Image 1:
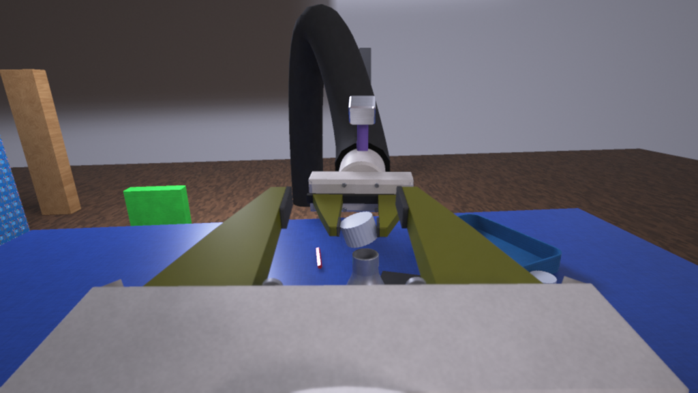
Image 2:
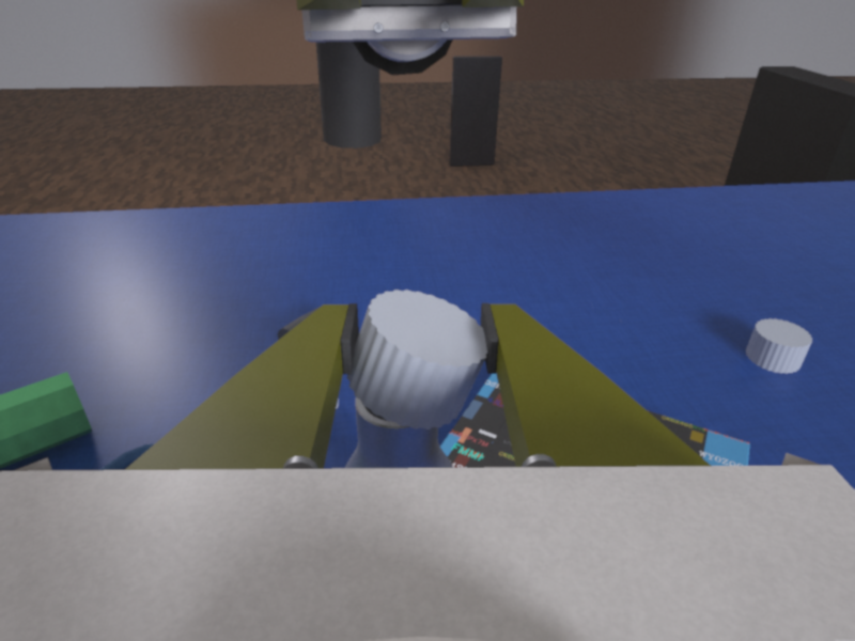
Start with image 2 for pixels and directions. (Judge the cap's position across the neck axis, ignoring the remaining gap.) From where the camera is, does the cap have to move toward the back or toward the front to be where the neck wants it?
back

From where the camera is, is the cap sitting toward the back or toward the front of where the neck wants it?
front

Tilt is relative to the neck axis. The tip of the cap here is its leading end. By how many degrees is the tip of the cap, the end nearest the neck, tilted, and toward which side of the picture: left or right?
19° to the left

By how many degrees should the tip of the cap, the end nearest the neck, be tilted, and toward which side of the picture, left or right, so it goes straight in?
19° to the right

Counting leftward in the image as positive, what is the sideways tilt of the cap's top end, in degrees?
-19°

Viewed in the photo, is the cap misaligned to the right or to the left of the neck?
Right
